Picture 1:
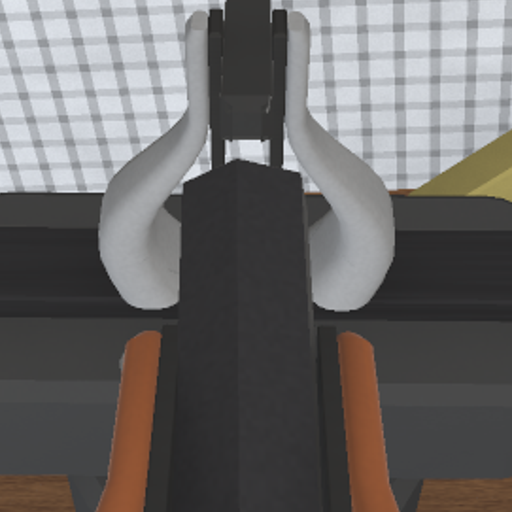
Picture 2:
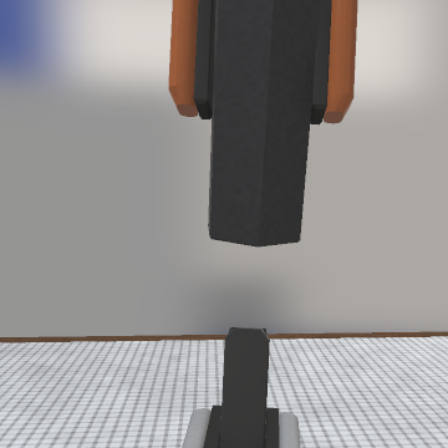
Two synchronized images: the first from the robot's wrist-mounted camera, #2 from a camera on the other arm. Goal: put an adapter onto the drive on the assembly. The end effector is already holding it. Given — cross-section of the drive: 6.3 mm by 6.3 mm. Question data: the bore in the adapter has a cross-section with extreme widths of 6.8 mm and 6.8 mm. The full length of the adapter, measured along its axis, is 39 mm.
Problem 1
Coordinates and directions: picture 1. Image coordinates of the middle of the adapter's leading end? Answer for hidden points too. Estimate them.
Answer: (245, 194)
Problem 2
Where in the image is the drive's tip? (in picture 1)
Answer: (246, 124)
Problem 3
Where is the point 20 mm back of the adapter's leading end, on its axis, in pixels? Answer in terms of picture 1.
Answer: (248, 371)
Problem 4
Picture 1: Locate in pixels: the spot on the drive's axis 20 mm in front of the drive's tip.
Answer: (245, 232)
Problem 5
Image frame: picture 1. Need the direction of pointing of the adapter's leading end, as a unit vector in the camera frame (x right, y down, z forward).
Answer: [-0.01, -0.73, 0.69]
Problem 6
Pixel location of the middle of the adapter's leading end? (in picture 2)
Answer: (252, 235)
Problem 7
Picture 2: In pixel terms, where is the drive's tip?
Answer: (248, 328)
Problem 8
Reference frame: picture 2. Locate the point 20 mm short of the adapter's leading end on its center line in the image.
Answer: (261, 90)
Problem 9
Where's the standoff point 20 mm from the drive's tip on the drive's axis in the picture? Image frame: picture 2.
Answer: (254, 191)
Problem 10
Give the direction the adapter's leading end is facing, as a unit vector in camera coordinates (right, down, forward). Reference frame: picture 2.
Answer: [-0.07, 0.94, 0.33]
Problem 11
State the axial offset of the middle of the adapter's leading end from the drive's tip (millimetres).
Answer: 13.6 mm
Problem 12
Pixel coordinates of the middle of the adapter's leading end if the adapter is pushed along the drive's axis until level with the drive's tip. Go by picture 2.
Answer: (248, 328)
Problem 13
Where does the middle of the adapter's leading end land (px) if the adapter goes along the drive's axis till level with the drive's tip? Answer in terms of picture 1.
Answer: (246, 124)
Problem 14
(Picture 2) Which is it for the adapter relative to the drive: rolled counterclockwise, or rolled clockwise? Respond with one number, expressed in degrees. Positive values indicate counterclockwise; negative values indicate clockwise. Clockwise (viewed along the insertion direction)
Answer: 8
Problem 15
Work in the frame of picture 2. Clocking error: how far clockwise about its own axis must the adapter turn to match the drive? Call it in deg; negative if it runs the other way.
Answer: 8
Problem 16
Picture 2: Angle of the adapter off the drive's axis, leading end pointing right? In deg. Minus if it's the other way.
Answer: -1
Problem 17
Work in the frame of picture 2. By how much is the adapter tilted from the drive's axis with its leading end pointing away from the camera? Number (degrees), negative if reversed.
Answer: 20
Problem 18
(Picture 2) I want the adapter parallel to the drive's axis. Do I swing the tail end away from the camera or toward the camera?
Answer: Away
